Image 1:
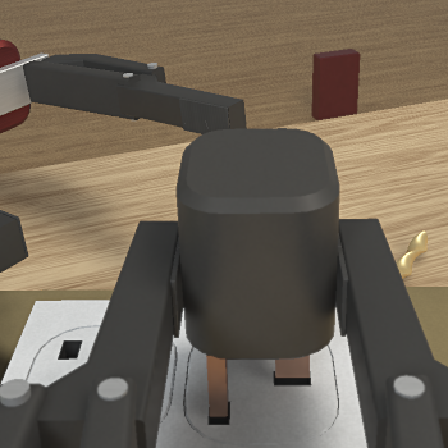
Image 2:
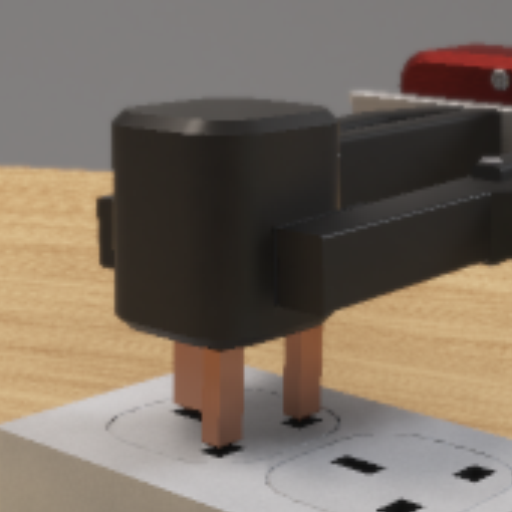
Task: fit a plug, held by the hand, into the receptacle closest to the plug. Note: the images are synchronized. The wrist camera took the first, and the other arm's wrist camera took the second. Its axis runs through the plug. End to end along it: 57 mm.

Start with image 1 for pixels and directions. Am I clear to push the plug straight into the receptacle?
Yes. It's lined up and straight, so guide it straight in.
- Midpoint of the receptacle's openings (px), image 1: (260, 378)
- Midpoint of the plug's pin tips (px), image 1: (260, 373)
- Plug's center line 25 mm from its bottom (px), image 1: (259, 287)
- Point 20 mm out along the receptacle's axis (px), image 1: (260, 310)
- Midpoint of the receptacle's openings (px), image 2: (224, 423)
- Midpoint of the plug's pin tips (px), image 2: (224, 416)
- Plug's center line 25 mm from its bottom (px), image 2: (226, 284)
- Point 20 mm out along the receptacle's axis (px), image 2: (226, 318)
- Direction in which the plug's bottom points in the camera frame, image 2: [0.04, 0.95, 0.32]
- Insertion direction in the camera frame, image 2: [0.05, 0.95, 0.32]
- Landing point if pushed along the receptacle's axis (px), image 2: (224, 423)
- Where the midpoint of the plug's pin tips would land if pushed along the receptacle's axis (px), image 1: (260, 378)
